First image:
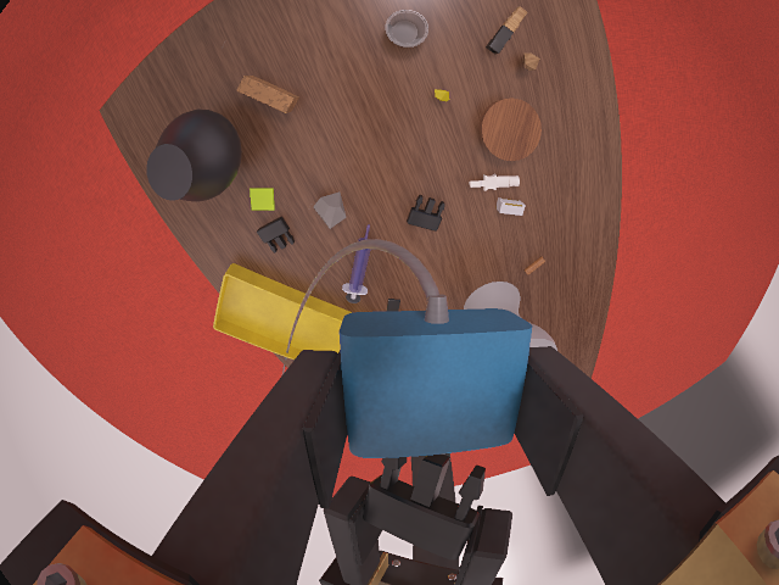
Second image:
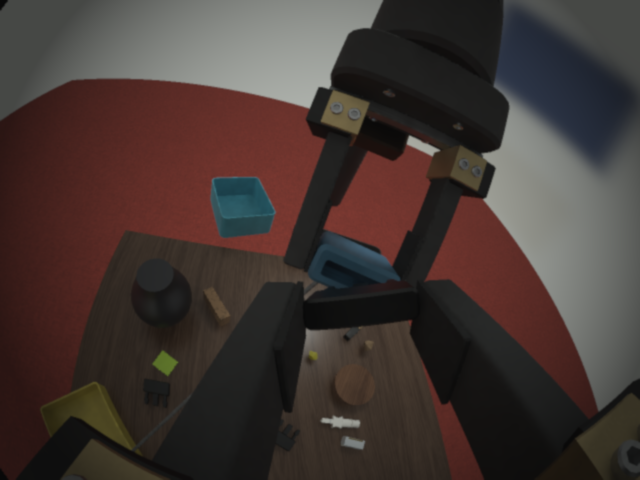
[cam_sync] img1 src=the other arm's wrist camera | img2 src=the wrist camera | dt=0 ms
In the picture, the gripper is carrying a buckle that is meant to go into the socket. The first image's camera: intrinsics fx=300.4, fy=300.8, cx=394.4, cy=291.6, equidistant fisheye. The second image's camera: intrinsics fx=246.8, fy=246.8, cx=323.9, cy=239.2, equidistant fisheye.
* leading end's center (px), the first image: [437, 457]
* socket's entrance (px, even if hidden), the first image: [431, 435]
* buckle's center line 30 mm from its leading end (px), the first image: [415, 525]
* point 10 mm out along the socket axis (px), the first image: [429, 460]
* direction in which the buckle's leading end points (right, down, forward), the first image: [0.19, -0.98, 0.00]
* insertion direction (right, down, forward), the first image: [-0.01, -0.98, -0.19]
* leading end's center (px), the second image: [361, 291]
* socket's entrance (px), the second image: [355, 280]
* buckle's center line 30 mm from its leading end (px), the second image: [361, 307]
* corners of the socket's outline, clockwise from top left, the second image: [326, 259], [390, 286], [381, 300], [319, 274]
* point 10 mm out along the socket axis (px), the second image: [357, 289]
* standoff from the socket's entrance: 9.2 mm
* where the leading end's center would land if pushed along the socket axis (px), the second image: [359, 283]
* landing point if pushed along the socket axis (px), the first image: [439, 434]
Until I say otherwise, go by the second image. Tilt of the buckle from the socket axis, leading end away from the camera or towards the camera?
away
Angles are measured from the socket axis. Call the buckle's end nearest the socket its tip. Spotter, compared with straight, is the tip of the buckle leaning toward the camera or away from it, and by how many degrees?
Away from the camera, 16°
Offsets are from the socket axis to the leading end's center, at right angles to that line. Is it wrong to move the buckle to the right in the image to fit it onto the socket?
Yes
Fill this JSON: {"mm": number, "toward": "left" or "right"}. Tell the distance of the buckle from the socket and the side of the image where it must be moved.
{"mm": 1.7, "toward": "left"}
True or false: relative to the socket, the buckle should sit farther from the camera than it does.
False
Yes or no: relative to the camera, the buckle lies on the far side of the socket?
Yes
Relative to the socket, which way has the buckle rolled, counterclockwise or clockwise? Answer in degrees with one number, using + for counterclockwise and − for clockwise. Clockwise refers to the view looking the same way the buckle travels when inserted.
33
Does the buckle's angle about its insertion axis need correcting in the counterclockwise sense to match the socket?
No.
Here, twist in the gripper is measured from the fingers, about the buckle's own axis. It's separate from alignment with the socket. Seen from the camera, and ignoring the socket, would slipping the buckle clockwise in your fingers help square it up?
Yes
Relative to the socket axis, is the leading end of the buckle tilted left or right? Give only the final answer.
right
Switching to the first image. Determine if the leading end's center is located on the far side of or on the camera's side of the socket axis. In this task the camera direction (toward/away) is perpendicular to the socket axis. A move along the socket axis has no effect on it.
far side
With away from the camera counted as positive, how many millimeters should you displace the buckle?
-0.8 mm
